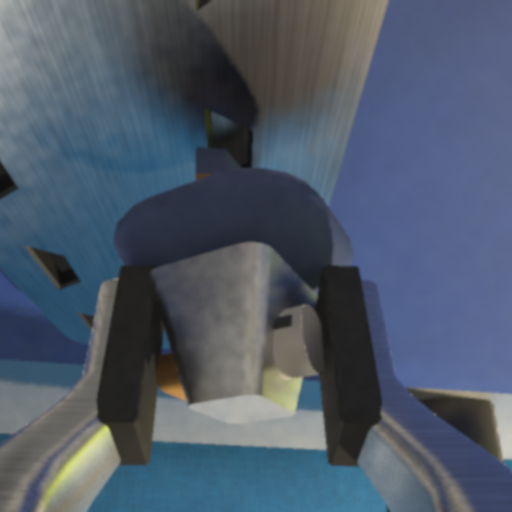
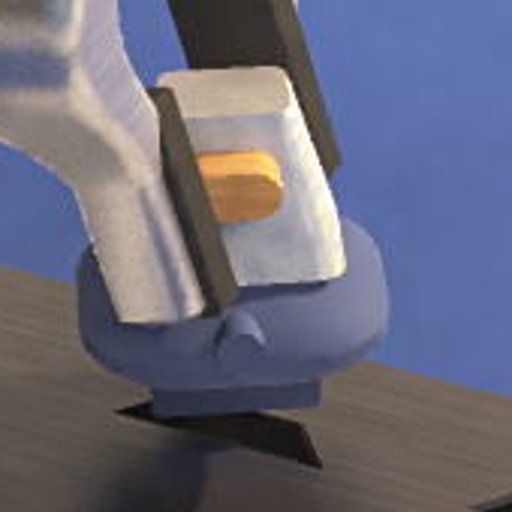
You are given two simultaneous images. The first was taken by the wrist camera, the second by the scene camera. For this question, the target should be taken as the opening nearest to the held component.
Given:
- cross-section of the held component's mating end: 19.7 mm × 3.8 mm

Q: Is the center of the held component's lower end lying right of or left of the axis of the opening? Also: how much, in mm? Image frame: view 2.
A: Right, 0.7 mm

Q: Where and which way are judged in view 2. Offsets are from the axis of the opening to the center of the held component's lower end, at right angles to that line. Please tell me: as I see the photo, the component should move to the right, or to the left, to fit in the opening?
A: To the left

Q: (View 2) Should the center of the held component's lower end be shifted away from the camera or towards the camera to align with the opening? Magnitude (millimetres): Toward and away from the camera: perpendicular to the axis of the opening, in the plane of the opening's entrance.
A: Towards, 0.5 mm

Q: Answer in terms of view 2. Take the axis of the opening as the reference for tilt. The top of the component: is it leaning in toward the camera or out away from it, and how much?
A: Out away from the camera, 2 degrees

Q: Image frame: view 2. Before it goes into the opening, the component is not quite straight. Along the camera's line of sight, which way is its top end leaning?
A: Away from the camera

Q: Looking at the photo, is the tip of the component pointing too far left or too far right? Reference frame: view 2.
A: It's pointing too far right.

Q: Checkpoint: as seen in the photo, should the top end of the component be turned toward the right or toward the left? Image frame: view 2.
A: right

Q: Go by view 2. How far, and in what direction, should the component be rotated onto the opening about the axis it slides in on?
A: 27 degrees clockwise
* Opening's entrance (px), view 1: [230, 160]
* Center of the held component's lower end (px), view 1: [234, 174]
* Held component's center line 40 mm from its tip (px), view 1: [242, 403]
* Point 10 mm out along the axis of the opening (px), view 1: [231, 212]
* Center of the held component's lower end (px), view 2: [235, 404]
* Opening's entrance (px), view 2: [229, 423]
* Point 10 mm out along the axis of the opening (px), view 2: [231, 353]
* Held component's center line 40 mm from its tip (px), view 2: [224, 100]
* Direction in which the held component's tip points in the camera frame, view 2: [0.02, 0.86, 0.52]
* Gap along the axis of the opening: 2.5 mm
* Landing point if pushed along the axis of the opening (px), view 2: [235, 421]
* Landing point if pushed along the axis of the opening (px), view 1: [234, 162]
